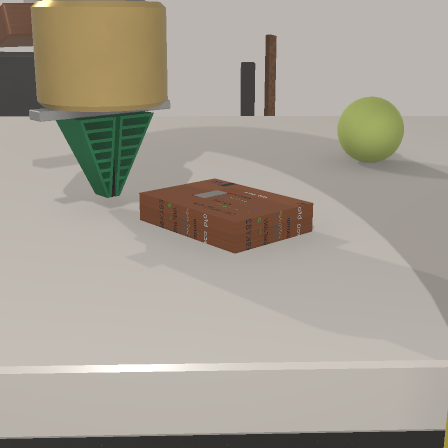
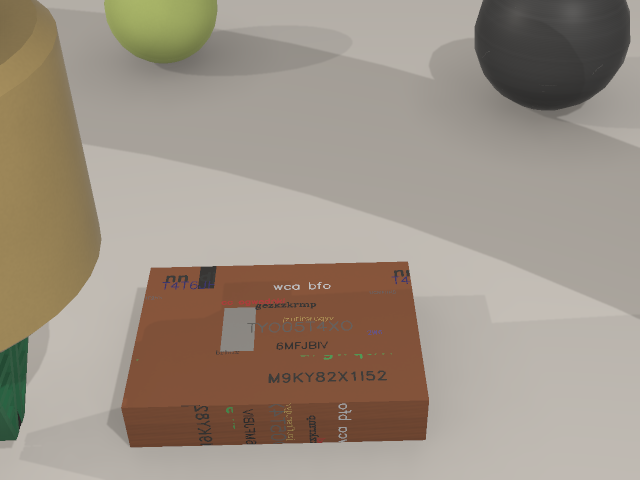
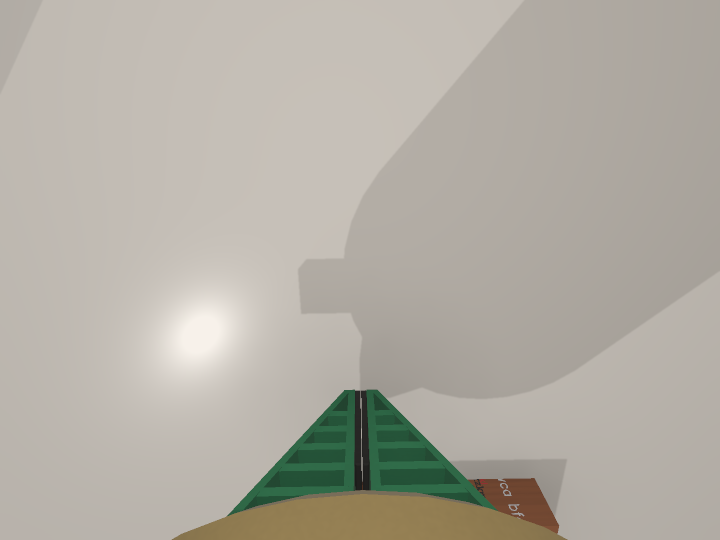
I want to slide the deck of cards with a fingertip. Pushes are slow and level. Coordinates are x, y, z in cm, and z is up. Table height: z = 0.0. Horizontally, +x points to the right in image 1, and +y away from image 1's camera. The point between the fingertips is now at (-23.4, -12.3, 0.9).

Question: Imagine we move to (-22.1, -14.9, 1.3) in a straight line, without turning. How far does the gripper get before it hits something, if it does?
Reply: All the way
